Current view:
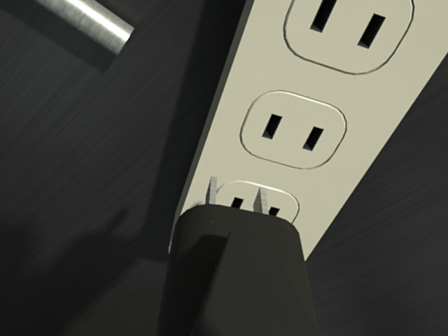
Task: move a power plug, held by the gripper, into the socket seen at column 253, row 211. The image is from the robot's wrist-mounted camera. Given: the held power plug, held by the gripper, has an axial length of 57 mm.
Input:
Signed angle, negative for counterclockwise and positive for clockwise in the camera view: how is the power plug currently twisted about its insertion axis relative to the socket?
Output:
-4°
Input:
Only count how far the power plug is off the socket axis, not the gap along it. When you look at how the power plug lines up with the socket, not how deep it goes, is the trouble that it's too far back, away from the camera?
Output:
No
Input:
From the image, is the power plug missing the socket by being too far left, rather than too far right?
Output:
Yes
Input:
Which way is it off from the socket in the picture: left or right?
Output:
Left
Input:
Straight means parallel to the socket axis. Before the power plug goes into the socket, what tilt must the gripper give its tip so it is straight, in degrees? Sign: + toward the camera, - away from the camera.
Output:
+3°
